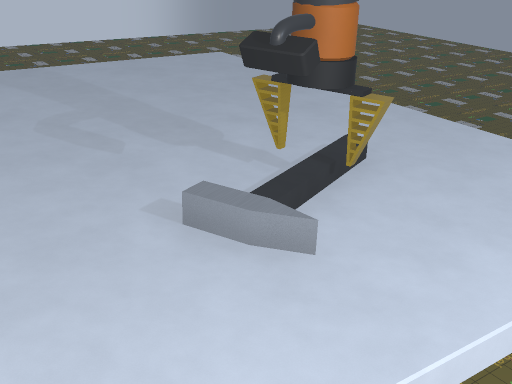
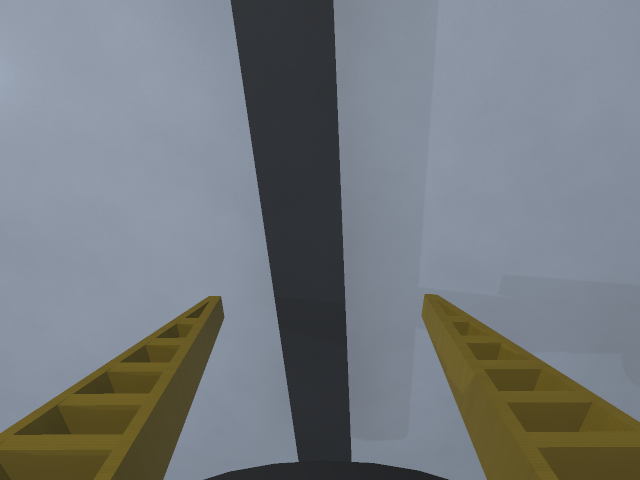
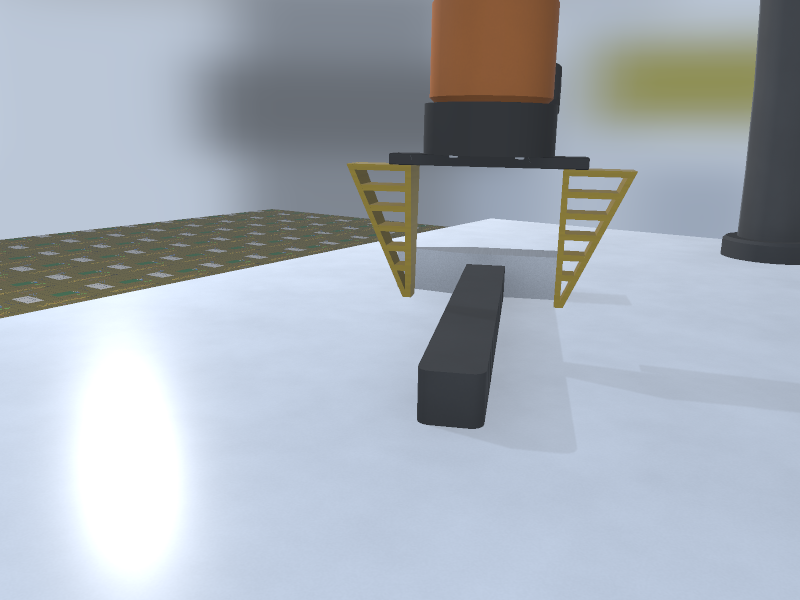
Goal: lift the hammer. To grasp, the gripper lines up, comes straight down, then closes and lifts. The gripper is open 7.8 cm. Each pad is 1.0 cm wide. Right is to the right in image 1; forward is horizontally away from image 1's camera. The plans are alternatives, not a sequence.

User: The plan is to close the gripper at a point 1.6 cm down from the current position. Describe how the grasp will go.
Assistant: It swings in the fingers, since they grip too far from its center of mass.

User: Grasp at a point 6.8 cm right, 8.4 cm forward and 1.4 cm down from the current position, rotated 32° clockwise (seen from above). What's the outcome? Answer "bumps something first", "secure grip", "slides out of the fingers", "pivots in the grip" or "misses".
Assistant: slides out of the fingers

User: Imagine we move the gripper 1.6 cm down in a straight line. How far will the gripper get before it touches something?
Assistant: All the way
